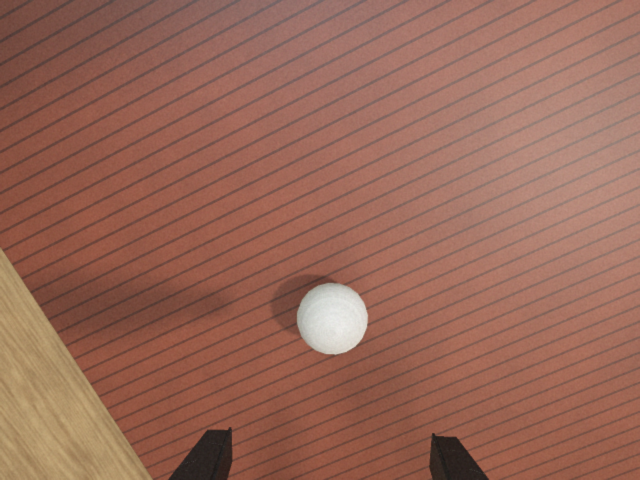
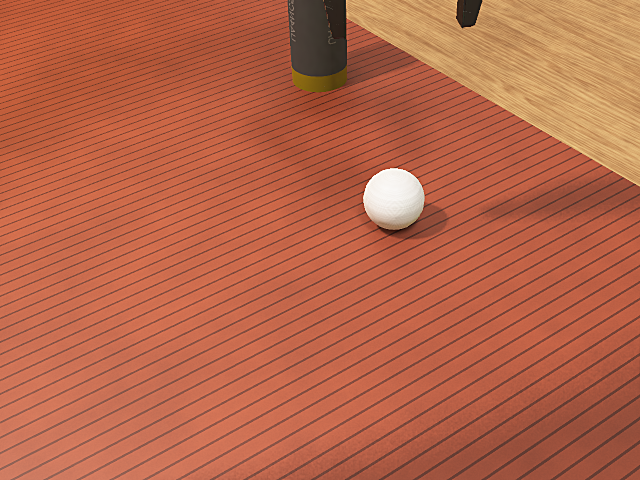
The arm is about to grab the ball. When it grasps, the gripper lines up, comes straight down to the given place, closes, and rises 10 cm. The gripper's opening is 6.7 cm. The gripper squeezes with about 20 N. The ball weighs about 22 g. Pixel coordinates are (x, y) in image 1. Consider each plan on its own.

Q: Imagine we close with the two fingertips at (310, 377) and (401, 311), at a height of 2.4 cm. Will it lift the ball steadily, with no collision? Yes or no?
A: No

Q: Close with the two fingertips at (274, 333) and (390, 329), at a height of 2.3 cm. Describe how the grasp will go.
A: It's held firmly, and lifts cleanly.

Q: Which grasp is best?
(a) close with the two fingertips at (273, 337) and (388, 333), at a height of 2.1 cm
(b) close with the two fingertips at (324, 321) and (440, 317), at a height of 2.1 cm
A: (a)

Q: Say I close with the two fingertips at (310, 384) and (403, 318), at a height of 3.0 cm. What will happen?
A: It slips out as the fingers close.

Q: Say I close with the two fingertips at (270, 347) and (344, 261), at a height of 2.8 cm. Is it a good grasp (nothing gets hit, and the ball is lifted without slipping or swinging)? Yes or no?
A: No

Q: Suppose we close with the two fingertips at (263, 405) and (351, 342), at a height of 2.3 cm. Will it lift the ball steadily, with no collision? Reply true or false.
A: false

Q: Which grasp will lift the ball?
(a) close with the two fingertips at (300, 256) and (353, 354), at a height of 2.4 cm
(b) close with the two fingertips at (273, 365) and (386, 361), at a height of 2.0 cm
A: (a)

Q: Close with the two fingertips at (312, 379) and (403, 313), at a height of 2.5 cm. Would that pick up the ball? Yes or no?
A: No

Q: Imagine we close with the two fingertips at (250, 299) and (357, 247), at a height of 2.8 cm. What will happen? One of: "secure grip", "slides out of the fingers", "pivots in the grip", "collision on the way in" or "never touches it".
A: never touches it
